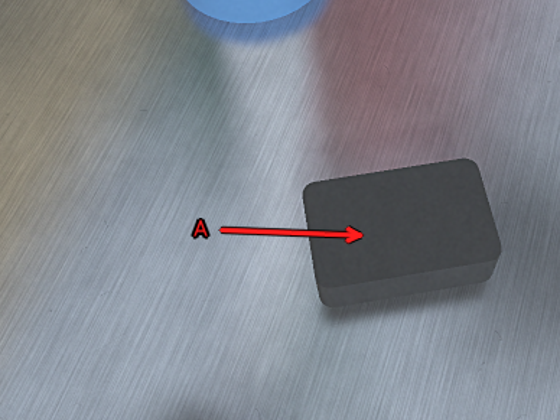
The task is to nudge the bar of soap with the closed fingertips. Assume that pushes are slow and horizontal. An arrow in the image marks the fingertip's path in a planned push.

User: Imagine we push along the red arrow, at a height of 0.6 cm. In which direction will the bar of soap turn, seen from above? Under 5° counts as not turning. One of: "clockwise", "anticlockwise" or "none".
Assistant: none
